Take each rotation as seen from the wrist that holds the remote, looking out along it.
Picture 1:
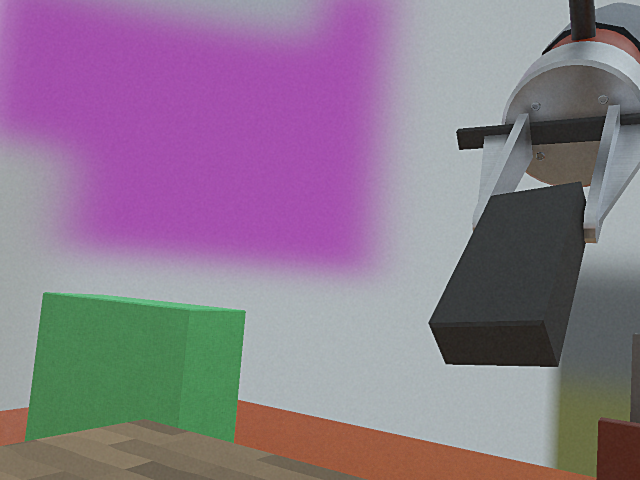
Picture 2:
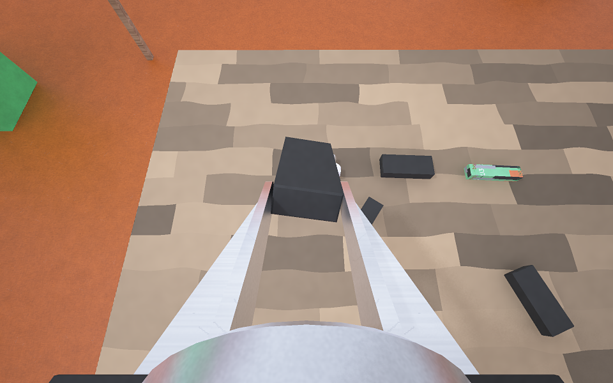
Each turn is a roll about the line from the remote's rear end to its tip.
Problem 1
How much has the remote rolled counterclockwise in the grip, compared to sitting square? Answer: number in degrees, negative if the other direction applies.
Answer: -9

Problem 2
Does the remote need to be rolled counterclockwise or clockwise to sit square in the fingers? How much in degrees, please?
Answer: Counterclockwise, 9 degrees

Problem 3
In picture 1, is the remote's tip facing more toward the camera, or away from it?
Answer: Toward
